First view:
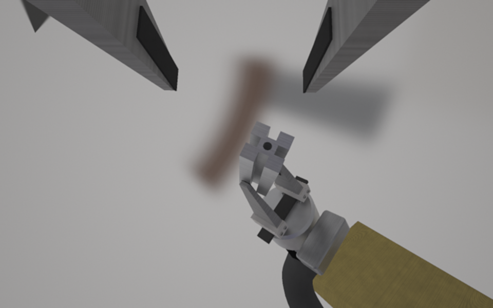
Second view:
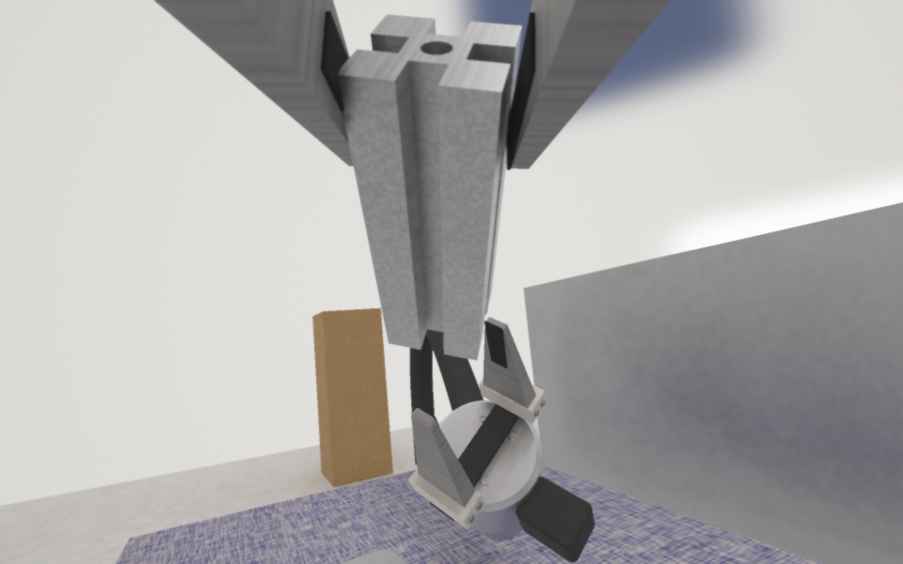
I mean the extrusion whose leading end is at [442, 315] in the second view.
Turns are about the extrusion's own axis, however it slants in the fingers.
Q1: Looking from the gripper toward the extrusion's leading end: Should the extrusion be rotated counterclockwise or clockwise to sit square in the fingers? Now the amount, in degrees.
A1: counterclockwise, 10°
